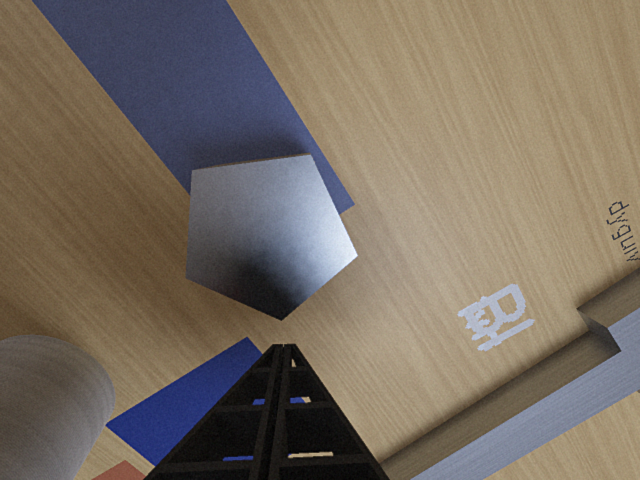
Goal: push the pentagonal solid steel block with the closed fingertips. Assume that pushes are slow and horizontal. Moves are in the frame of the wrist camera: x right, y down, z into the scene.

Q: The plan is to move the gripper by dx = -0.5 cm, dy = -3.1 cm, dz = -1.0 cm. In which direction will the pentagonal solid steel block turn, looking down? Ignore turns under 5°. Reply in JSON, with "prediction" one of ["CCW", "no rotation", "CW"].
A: {"prediction": "no rotation"}
